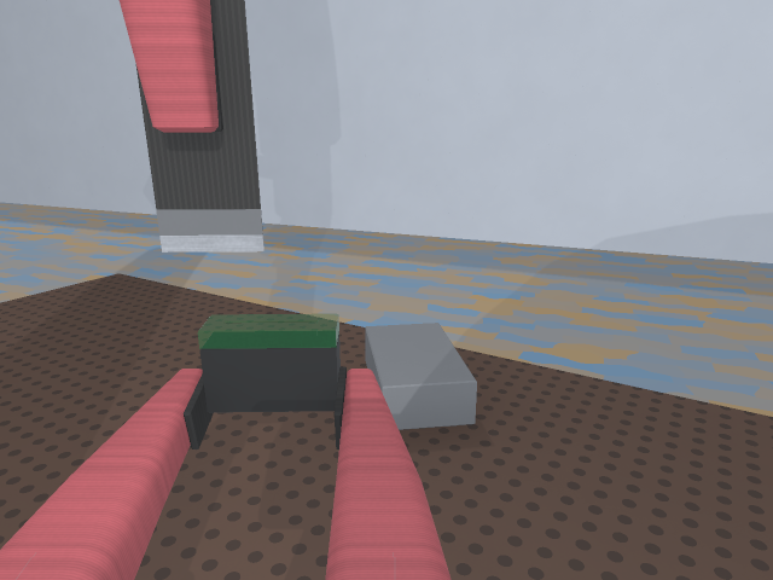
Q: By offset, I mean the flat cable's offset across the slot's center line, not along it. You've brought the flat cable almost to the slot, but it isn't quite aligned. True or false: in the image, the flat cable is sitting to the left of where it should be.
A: True
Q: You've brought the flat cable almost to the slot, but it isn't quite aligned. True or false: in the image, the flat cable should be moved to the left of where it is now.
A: False
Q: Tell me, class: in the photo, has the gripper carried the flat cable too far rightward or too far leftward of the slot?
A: It has carried it too far leftward.
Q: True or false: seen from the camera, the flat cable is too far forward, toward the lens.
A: True
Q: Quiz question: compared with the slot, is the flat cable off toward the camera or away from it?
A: Toward it
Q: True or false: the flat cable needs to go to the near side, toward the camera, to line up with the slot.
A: False
